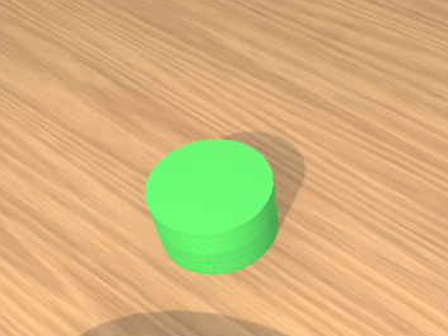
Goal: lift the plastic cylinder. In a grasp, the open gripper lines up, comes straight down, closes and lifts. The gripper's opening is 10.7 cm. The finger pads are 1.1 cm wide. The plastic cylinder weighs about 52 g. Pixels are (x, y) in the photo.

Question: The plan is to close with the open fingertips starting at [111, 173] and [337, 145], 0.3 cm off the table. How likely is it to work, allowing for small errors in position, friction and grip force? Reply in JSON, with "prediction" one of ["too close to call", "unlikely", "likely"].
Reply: {"prediction": "unlikely"}
